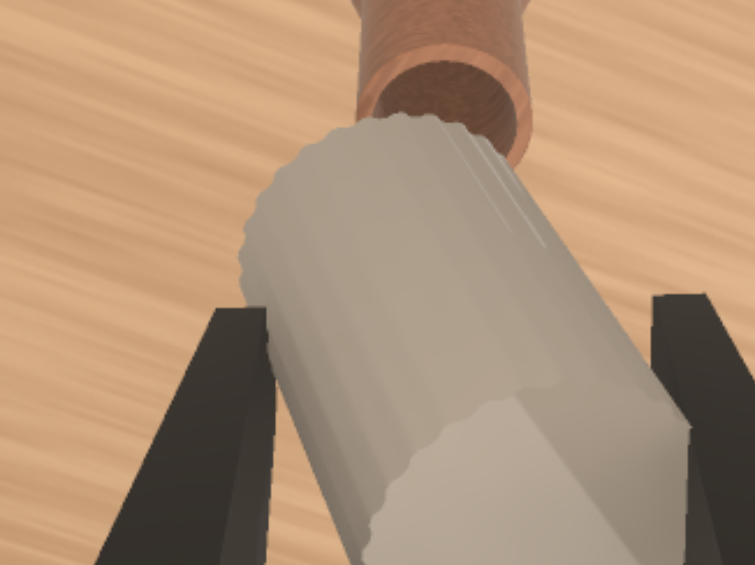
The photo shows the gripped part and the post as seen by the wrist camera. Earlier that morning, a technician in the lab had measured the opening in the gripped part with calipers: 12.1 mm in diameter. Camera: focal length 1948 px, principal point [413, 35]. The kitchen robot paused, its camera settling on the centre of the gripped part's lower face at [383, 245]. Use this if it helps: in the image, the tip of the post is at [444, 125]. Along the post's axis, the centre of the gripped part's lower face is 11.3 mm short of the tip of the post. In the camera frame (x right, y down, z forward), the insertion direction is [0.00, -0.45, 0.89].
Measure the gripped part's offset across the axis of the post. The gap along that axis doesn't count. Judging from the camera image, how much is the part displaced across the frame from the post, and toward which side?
3.8 mm toward the left
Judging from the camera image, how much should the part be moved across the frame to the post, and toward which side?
3.8 mm toward the right
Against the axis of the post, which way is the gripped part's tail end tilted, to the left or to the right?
right
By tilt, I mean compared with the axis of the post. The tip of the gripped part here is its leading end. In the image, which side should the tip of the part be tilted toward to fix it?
Right
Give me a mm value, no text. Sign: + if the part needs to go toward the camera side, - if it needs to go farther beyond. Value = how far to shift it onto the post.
1.9
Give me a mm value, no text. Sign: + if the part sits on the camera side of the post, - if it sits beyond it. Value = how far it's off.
-1.9
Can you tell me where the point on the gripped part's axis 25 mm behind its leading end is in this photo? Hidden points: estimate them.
[525, 506]
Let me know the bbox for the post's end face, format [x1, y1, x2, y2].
[356, 46, 532, 200]
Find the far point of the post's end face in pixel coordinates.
[443, 200]
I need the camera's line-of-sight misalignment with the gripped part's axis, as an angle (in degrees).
36.0°
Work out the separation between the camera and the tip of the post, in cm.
12.7 cm
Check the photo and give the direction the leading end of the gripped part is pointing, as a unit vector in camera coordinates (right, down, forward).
[-0.29, -0.43, 0.86]
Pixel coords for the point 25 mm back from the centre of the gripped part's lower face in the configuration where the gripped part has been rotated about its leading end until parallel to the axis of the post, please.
[375, 523]
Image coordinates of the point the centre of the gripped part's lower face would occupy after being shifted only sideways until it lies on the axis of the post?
[446, 218]
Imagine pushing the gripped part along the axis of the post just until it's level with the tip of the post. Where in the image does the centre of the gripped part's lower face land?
[386, 150]
